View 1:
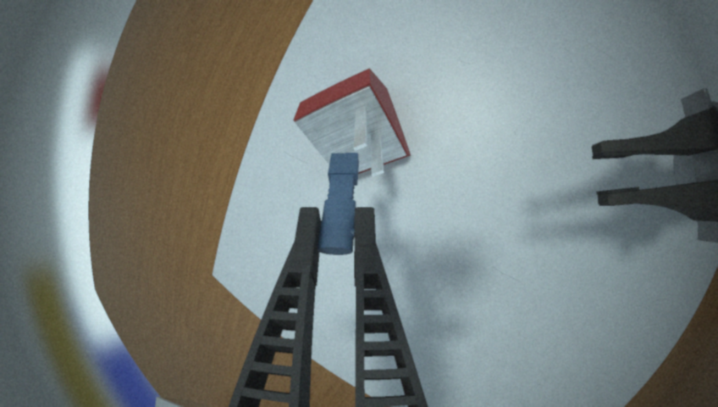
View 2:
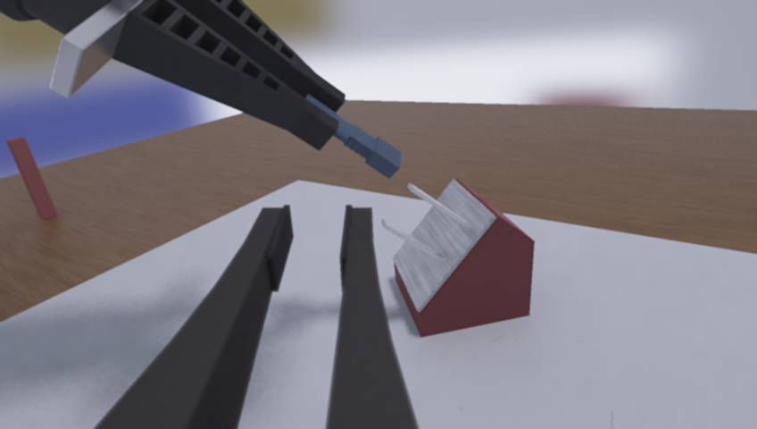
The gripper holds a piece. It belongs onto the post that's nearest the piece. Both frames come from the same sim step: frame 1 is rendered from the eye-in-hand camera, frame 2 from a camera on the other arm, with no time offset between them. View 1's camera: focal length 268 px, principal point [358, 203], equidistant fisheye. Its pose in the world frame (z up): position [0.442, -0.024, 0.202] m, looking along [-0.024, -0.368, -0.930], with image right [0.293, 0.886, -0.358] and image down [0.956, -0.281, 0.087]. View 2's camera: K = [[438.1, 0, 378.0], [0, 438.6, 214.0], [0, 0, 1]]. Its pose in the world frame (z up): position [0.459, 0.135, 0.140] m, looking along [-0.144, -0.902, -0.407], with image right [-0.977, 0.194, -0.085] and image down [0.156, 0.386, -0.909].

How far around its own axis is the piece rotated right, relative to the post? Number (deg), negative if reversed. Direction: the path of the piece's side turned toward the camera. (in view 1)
+25

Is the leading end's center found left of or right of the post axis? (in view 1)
left

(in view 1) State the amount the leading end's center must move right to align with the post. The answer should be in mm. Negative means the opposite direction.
+8.0

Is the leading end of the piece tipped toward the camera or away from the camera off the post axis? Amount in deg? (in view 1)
toward, 1 deg

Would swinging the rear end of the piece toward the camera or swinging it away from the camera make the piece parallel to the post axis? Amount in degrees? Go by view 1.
toward, 1 deg

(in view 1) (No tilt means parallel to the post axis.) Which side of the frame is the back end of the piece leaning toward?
Left

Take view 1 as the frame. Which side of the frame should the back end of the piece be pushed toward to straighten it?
Right

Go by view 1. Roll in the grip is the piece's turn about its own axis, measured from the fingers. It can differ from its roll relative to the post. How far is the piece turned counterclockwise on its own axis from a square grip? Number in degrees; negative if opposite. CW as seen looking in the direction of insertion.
+2
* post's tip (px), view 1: [360, 147]
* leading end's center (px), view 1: [345, 158]
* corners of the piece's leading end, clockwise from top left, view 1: [331, 152], [358, 152], [359, 164], [332, 164]
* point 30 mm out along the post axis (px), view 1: [359, 185]
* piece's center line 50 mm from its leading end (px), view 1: [336, 239]
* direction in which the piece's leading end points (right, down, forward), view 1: [0.05, -0.79, 0.62]
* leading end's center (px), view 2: [395, 165]
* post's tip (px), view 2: [410, 187]
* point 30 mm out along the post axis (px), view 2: [363, 155]
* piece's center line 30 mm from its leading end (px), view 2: [347, 133]
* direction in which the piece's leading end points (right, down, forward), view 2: [0.80, 0.49, 0.34]
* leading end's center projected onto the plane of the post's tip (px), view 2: [411, 176]
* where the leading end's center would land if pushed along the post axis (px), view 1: [346, 146]
